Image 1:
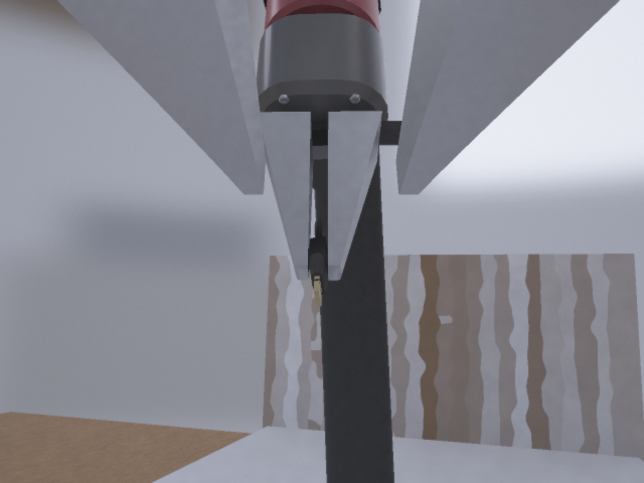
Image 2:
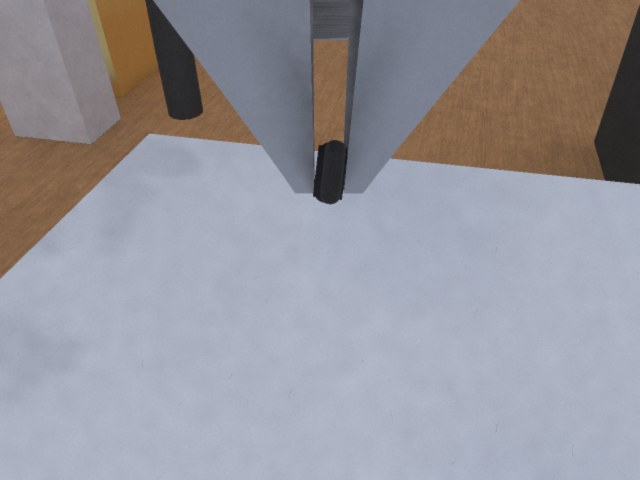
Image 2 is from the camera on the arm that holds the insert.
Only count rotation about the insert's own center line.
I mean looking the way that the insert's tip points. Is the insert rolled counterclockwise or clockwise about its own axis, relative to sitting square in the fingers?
Clockwise
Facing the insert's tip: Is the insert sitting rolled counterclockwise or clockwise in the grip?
Counterclockwise
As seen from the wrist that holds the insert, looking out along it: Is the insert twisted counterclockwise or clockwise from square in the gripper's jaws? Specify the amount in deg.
7 deg clockwise
